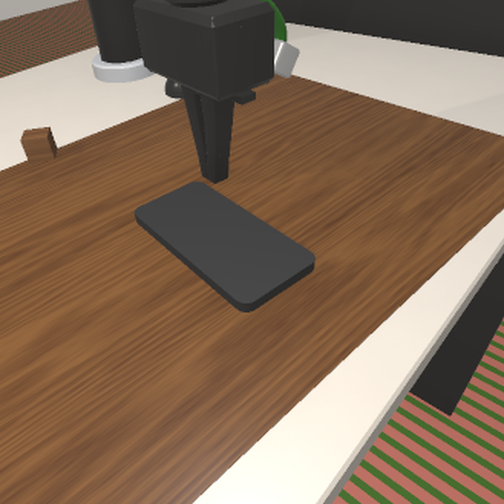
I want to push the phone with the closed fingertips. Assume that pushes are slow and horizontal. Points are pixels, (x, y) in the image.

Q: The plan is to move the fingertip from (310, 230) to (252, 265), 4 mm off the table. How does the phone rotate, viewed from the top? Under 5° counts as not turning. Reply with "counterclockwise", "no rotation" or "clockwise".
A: clockwise

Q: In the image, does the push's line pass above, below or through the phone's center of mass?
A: Below it

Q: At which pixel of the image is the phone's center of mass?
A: (217, 236)

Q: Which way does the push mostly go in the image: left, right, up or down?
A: left
